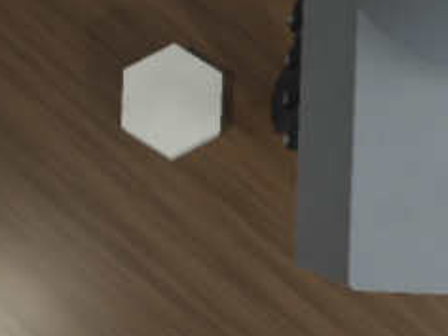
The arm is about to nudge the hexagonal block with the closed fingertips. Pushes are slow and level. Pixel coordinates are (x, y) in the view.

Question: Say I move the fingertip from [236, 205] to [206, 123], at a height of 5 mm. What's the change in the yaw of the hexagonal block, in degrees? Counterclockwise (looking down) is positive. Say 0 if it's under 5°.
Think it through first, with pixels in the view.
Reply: In the view, it goes mostly up.
The center of mass is at [172, 103].
The push's line passes right of the center of mass.
Pushing up, right of the center of mass, turns it counterclockwise.
Answer: 20
